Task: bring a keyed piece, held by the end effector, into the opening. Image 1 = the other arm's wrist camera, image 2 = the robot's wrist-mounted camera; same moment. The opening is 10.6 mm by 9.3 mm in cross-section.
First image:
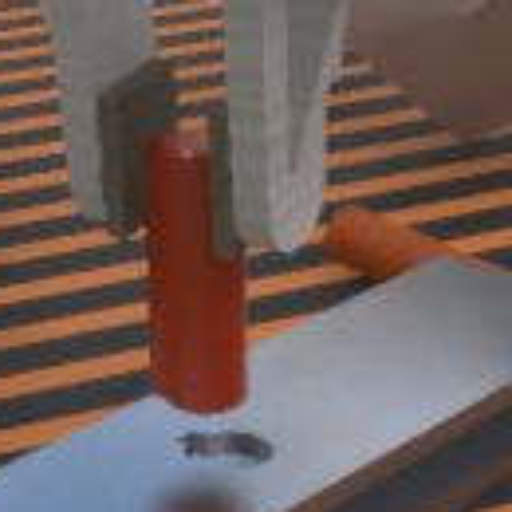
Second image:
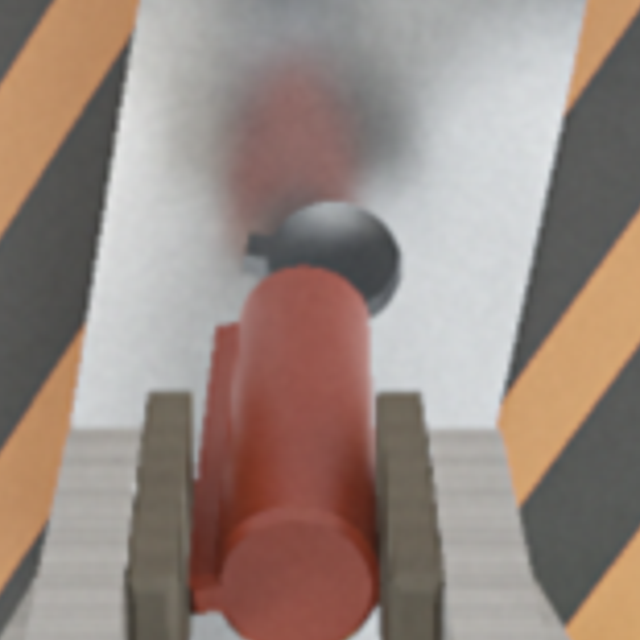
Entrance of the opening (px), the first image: x=229, y=450
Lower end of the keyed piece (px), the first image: x=206, y=400
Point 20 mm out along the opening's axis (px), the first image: x=229, y=268
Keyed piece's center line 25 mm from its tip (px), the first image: x=200, y=164
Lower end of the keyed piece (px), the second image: x=304, y=324
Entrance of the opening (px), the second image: x=333, y=267
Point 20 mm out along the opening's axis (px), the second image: x=342, y=428
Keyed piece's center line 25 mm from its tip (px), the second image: x=296, y=559
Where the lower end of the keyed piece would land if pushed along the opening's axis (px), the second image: x=303, y=283
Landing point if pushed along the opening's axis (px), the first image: x=206, y=450
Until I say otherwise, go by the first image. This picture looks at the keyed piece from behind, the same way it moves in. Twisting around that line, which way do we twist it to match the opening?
Clockwise.
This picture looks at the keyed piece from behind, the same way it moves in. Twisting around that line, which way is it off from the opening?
Counterclockwise.
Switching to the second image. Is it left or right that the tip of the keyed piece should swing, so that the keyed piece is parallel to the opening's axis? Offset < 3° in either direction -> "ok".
ok
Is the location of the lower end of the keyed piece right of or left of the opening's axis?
Left
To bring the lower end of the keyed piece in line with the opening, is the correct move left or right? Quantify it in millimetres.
Right, 2.1 mm
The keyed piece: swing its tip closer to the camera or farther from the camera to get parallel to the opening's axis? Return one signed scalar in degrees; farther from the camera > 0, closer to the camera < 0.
0
